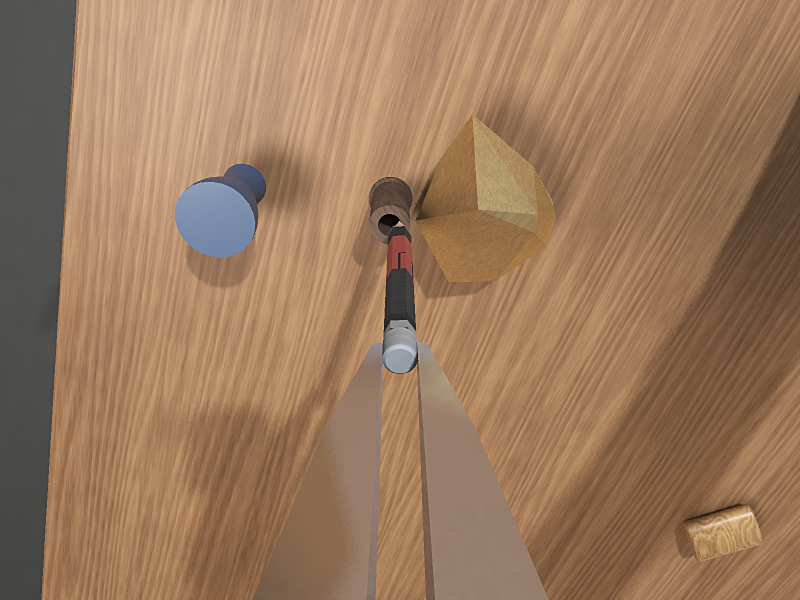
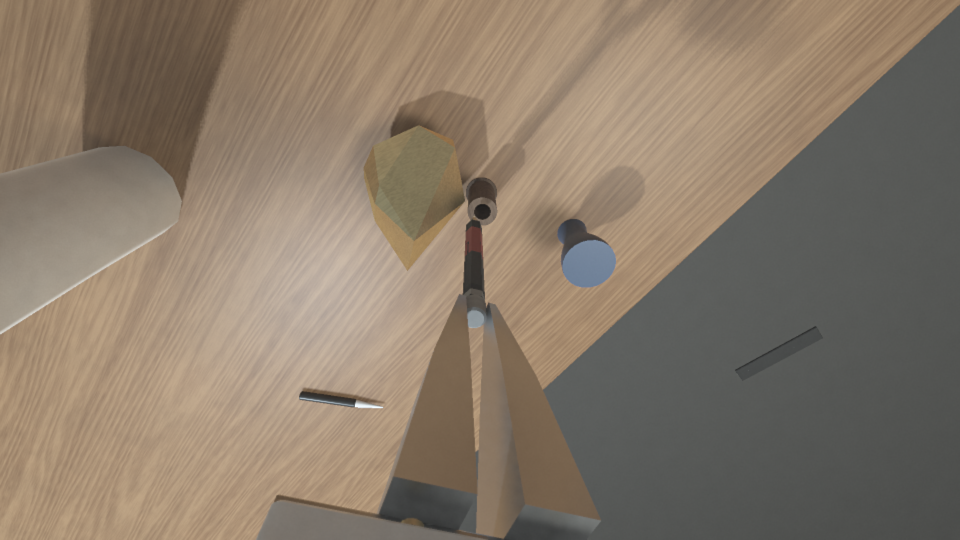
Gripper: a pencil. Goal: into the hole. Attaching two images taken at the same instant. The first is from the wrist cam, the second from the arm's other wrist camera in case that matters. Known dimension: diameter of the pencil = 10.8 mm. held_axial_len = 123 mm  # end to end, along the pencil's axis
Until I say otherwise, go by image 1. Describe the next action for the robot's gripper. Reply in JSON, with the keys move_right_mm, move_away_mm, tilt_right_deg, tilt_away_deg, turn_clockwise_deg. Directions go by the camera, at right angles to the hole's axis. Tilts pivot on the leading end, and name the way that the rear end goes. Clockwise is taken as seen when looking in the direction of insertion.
{"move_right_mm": -4.9, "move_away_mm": 3.6, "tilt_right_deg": 0, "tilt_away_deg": 0, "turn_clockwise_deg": 0}

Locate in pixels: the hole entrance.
(389, 225)

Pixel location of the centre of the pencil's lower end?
(399, 222)

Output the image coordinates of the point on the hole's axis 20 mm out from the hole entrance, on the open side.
(389, 239)

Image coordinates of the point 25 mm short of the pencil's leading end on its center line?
(399, 241)

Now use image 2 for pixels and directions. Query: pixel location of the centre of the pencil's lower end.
(474, 217)

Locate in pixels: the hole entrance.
(482, 211)

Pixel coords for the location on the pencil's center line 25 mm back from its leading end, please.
(474, 231)

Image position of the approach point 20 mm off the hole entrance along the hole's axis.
(482, 222)

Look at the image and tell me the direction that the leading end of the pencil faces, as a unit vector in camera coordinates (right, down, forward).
[-0.01, -0.46, 0.89]

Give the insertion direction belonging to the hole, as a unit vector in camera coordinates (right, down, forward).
[-0.01, -0.46, 0.89]

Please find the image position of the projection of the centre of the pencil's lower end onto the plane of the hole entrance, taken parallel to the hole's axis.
(474, 214)

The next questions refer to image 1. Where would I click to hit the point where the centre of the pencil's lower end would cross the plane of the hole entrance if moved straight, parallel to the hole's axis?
(399, 218)
